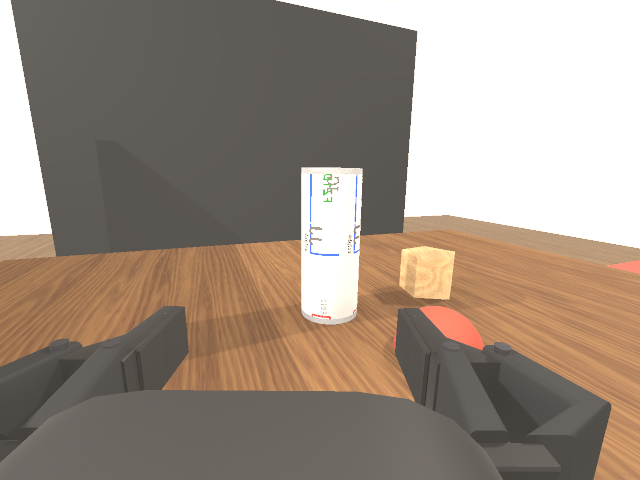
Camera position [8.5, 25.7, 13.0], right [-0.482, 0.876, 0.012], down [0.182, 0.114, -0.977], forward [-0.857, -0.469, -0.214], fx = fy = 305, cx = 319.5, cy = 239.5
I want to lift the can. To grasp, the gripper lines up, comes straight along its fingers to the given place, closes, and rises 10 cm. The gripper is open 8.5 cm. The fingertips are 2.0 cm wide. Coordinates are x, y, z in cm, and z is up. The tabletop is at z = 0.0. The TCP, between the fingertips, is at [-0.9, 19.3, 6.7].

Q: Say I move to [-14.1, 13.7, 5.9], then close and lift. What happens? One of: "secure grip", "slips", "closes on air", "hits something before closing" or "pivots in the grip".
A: slips

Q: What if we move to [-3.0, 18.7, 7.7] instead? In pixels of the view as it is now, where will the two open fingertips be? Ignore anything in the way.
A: [214, 287] and [396, 288]

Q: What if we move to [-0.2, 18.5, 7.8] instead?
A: [155, 306] and [372, 308]
